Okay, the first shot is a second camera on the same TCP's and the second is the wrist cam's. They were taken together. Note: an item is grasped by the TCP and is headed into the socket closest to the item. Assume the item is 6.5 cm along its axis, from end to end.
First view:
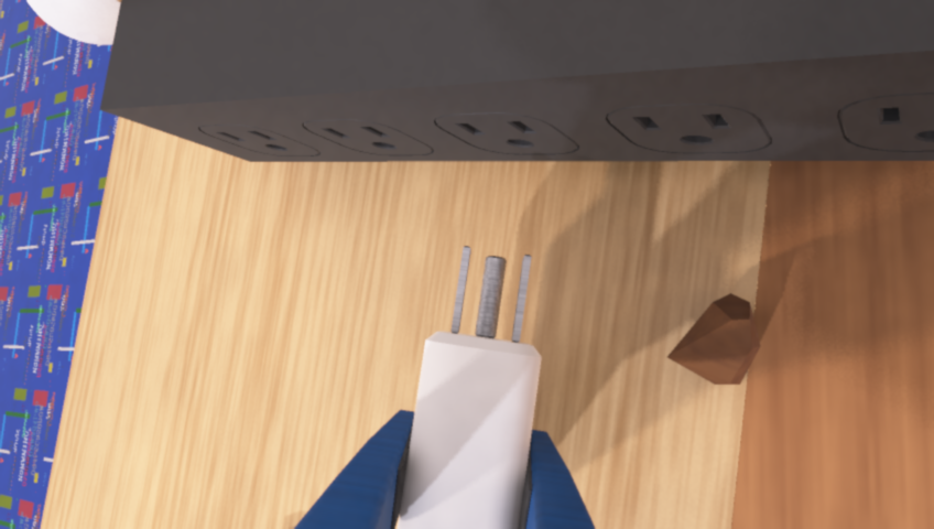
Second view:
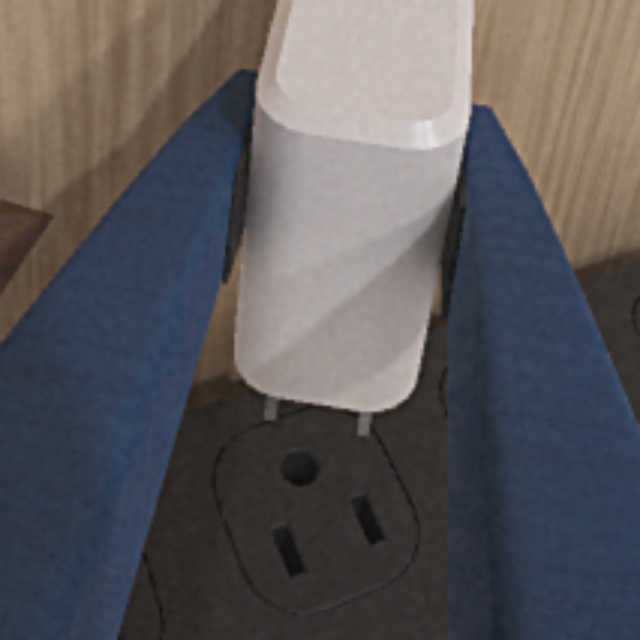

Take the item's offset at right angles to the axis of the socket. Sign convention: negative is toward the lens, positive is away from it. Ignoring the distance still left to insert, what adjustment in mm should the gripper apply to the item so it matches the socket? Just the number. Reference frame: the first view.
-2.0
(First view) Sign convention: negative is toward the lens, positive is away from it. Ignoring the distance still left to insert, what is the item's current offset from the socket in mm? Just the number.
2.0
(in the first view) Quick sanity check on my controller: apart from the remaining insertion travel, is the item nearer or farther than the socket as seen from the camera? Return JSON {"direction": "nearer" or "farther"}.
{"direction": "farther"}
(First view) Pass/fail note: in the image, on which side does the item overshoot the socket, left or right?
Right
